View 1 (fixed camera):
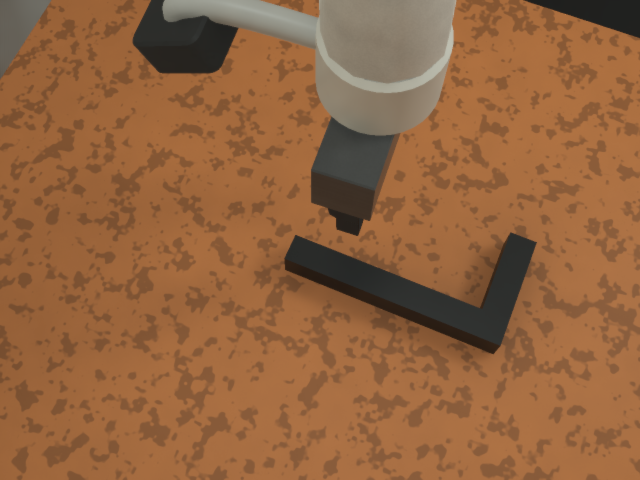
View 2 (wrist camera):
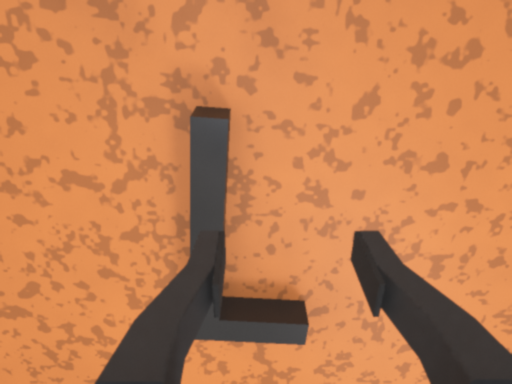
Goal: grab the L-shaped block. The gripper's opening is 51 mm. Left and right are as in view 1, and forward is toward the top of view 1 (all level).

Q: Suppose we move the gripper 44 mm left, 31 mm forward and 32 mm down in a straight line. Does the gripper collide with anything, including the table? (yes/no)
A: no
